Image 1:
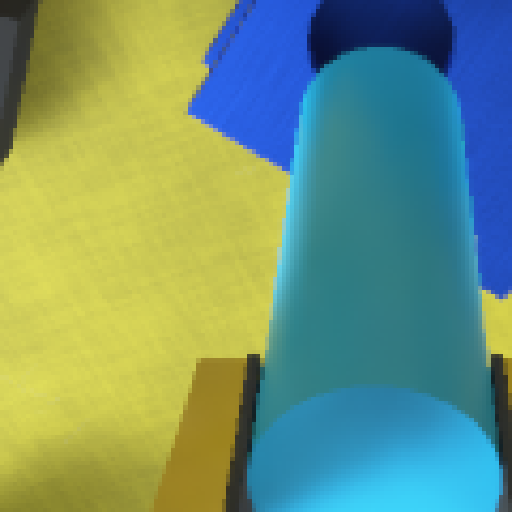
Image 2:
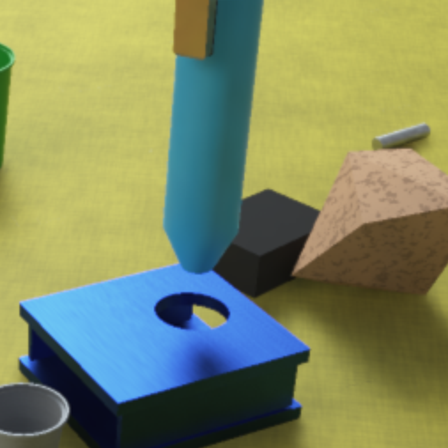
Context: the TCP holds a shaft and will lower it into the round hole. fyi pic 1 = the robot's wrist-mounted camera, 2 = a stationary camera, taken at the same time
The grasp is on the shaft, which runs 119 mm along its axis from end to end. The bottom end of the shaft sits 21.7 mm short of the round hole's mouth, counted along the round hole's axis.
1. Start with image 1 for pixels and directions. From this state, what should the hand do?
It's lined up and straight, so push it straight in.
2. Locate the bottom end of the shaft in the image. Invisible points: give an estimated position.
[381, 84]
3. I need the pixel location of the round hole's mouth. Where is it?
[381, 45]
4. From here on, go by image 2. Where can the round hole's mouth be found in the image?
[191, 311]
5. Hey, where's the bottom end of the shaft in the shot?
[196, 266]
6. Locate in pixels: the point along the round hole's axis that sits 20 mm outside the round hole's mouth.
[195, 269]
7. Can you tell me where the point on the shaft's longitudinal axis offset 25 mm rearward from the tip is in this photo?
[201, 212]
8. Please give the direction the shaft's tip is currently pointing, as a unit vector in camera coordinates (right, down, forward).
[0.00, 0.84, 0.54]
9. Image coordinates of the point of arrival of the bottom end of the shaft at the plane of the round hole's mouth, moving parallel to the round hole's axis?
[192, 311]
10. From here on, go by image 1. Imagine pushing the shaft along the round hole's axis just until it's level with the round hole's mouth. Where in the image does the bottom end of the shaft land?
[381, 43]
